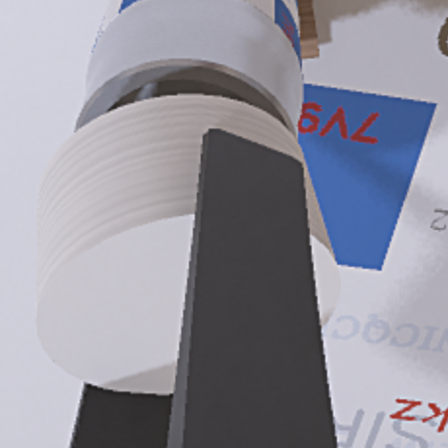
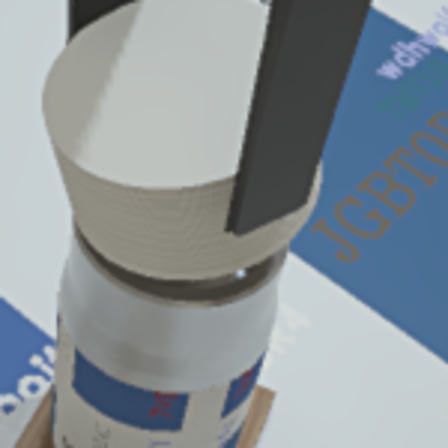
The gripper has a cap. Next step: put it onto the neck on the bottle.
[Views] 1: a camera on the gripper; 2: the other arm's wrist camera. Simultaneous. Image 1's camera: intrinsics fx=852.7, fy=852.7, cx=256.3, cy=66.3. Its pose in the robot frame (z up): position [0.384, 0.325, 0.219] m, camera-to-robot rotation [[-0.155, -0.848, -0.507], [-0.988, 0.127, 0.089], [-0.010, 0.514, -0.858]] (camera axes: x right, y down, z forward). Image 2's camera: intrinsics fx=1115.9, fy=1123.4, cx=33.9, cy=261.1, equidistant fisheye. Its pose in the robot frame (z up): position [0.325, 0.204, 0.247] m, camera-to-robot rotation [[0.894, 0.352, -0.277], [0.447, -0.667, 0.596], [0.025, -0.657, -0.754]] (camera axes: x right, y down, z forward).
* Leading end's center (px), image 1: (175, 192)
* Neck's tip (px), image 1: (185, 158)
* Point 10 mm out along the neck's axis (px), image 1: (181, 191)
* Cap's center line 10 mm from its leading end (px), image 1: (181, 235)
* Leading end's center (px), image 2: (194, 177)
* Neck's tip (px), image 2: (182, 218)
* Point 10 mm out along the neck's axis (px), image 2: (189, 183)
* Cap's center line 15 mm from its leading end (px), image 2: (184, 124)
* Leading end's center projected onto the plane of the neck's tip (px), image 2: (187, 217)
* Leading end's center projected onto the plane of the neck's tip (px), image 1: (180, 156)

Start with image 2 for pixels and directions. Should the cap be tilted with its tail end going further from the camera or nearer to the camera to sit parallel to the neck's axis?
Further

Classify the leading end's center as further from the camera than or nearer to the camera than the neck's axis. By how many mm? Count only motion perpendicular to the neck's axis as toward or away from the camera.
0.7 mm further

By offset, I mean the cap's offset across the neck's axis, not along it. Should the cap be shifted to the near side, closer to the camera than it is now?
Yes

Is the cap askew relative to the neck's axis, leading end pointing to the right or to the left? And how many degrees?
13° right

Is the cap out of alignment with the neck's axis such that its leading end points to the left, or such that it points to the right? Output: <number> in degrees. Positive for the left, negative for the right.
-13
